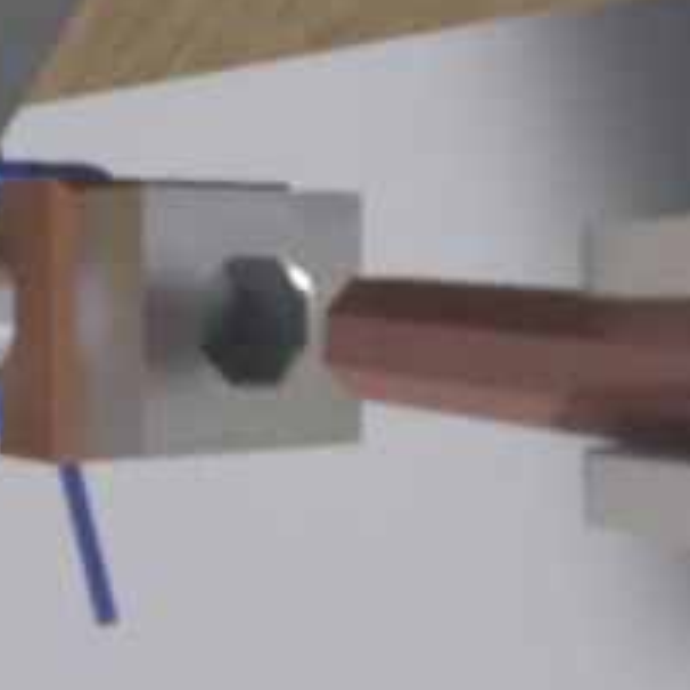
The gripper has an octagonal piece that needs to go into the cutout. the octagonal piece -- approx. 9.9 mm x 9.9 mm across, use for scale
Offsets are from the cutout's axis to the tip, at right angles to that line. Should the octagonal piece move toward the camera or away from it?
toward

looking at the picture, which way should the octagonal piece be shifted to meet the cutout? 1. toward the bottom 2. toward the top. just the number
2

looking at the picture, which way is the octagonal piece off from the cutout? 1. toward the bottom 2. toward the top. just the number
1

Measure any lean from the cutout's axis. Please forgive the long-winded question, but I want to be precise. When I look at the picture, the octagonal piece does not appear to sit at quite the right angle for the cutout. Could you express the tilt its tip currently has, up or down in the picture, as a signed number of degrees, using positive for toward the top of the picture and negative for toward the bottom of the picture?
+3°

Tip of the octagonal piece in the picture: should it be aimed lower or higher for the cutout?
lower
